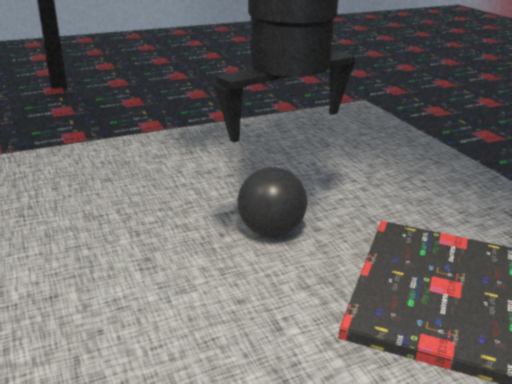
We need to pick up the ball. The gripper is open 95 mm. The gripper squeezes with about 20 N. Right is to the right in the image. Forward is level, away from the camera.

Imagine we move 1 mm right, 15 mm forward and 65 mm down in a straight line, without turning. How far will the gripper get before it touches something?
All the way
